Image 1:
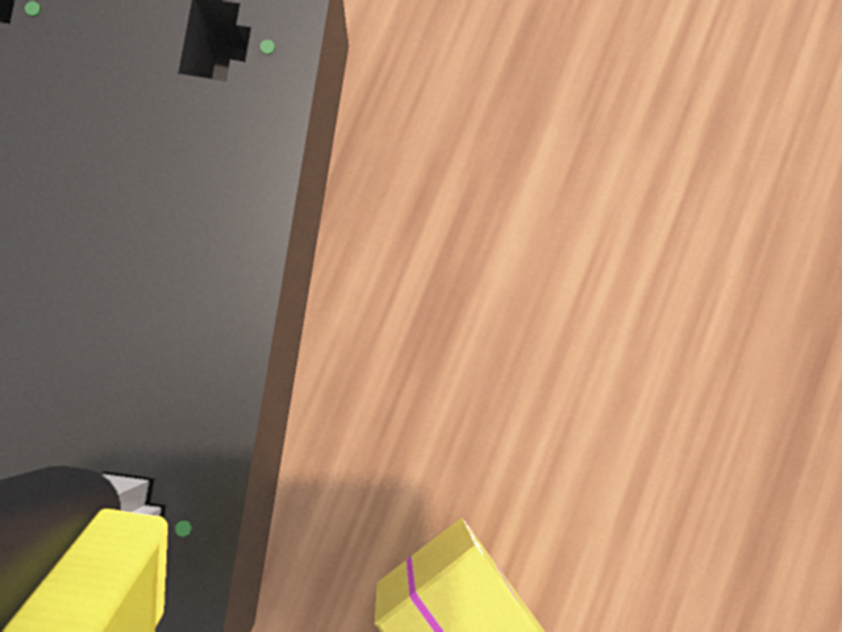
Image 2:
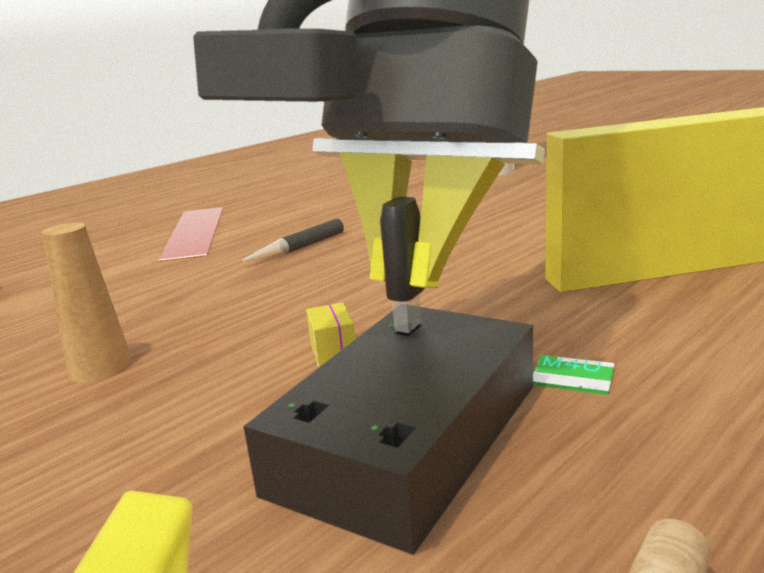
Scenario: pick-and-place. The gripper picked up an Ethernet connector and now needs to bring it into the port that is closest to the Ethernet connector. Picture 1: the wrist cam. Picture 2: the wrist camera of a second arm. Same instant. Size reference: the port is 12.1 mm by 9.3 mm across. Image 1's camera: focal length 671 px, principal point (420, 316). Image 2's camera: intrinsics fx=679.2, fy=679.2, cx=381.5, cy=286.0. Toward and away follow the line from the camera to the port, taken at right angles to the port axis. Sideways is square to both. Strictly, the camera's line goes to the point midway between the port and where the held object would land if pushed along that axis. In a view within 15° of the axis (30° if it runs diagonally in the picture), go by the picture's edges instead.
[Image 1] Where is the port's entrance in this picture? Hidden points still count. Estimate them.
(120, 519)
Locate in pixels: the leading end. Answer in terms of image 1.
(116, 520)
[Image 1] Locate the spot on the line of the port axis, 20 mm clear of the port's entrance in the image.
(45, 559)
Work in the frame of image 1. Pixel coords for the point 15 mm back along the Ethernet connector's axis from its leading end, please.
(62, 550)
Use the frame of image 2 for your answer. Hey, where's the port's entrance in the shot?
(408, 329)
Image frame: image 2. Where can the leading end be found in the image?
(408, 326)
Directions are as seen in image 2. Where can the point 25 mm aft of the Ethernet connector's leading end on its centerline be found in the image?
(404, 270)
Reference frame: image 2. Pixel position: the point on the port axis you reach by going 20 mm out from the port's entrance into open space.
(405, 285)
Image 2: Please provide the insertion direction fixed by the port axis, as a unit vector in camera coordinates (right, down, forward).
[0.08, 0.92, 0.37]
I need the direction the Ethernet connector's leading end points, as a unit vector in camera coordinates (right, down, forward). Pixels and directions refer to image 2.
[0.08, 0.92, 0.37]
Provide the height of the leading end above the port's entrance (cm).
0.1
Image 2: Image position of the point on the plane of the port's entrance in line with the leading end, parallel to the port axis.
(408, 329)
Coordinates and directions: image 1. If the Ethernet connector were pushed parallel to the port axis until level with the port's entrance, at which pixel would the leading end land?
(120, 518)
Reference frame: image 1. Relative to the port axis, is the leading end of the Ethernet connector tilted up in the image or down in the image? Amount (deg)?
0°
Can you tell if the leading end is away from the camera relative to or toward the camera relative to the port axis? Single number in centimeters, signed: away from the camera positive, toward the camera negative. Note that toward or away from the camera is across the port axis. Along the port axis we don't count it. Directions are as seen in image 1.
0.0
